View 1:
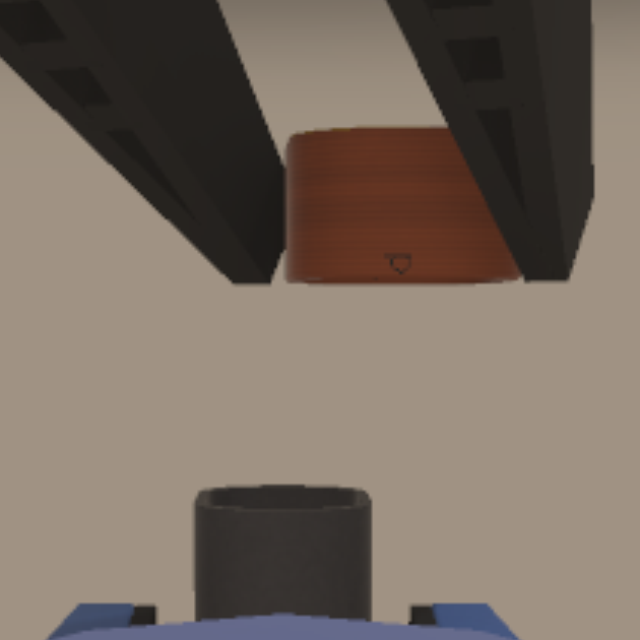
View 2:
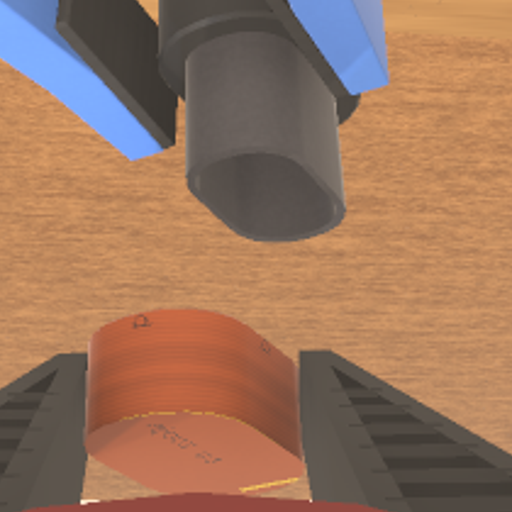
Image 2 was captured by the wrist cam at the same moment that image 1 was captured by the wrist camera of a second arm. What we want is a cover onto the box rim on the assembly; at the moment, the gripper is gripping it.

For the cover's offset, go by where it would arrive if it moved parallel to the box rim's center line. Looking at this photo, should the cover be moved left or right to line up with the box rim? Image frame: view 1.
It should be moved left.
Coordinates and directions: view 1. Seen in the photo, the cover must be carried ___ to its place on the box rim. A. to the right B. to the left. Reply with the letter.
B
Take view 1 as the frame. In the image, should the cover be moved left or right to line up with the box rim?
Left
